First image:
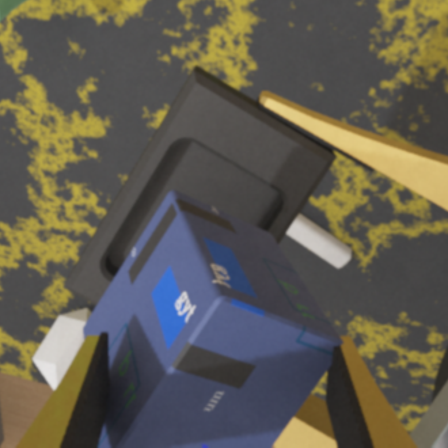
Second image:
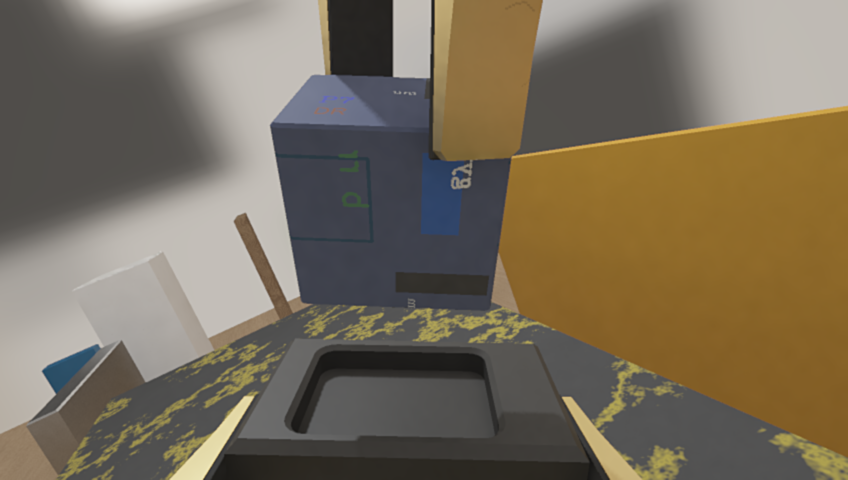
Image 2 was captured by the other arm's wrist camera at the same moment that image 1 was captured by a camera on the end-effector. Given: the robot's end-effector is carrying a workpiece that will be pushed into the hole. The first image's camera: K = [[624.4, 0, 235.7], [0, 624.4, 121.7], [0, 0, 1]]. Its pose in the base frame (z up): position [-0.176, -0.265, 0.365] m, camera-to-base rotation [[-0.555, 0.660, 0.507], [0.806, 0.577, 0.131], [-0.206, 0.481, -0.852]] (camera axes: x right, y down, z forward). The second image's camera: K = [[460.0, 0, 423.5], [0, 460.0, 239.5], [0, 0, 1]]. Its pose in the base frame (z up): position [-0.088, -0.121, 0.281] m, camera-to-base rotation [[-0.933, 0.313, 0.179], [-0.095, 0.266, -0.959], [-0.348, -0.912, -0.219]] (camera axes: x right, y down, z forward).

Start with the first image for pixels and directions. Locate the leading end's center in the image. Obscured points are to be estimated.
(178, 280)

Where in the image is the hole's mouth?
(193, 235)

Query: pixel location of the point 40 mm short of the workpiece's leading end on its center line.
(221, 396)

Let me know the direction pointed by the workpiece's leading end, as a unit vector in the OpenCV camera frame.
[-0.30, -0.36, 0.89]

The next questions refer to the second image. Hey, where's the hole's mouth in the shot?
(399, 383)

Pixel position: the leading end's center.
(400, 266)

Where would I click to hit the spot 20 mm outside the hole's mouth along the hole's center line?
(399, 316)

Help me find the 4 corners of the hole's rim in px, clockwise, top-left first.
(322, 346), (483, 349), (502, 434), (285, 429)

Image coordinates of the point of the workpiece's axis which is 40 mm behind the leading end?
(398, 115)

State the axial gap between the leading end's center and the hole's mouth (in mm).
33.1 mm

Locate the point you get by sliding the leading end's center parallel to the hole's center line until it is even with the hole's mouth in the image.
(400, 378)

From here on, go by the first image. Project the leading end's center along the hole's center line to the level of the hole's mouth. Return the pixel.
(186, 231)

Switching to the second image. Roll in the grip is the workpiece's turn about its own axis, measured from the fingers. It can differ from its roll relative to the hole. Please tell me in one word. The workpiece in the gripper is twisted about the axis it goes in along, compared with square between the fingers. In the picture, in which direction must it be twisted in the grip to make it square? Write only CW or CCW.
CCW

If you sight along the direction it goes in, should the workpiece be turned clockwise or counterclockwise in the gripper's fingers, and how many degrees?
Counterclockwise, 33 degrees

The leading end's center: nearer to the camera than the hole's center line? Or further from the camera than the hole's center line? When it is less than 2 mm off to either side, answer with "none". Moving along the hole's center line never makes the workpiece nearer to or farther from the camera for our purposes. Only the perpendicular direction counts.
further

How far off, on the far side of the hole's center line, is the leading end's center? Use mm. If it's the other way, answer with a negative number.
2.6

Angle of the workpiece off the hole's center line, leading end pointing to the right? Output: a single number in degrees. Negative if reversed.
1

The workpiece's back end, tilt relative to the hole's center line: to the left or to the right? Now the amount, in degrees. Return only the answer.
left, 1°

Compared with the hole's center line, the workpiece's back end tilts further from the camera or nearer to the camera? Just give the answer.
nearer

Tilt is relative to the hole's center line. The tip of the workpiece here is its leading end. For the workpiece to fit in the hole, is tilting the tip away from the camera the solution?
No

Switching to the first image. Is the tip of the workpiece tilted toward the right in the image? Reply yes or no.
no

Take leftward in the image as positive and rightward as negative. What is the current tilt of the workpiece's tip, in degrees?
17°

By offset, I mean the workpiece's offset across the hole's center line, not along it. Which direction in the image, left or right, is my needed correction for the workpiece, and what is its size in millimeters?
Right, 2.4 mm

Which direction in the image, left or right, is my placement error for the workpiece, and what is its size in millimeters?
Left, 2.4 mm
